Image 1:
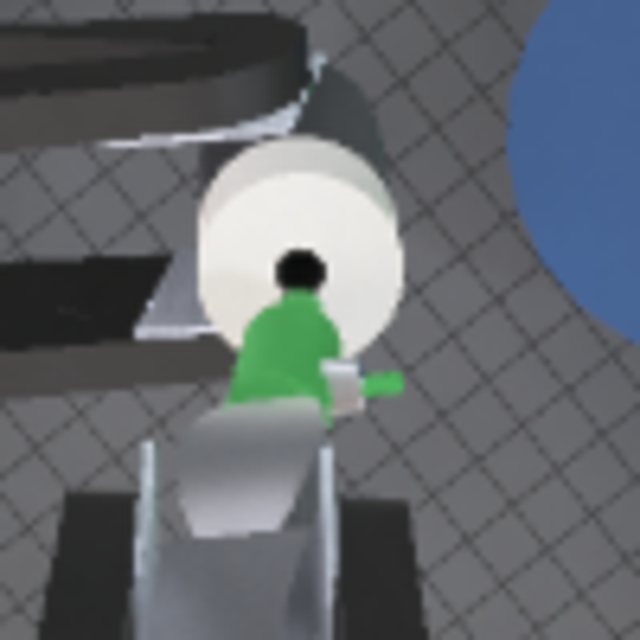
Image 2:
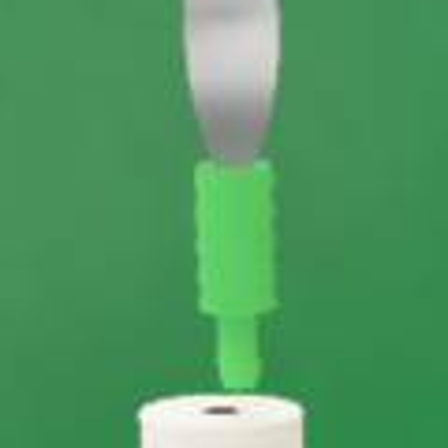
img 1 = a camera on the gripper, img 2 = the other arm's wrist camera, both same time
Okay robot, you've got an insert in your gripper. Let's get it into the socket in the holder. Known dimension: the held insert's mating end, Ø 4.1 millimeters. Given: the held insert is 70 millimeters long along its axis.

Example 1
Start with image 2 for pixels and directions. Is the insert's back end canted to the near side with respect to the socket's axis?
Yes
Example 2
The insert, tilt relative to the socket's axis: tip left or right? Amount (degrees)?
1 deg right
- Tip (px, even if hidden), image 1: (300, 308)
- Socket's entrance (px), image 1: (300, 273)
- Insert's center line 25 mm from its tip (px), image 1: (272, 436)
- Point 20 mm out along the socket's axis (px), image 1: (307, 369)
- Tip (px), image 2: (239, 385)
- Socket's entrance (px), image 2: (221, 411)
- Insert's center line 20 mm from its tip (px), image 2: (234, 188)
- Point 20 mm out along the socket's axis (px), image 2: (218, 215)
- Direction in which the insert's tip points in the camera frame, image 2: [0.03, 0.90, 0.43]
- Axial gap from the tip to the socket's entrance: 2.8 mm
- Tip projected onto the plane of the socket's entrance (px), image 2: (239, 411)
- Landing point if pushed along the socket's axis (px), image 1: (299, 296)
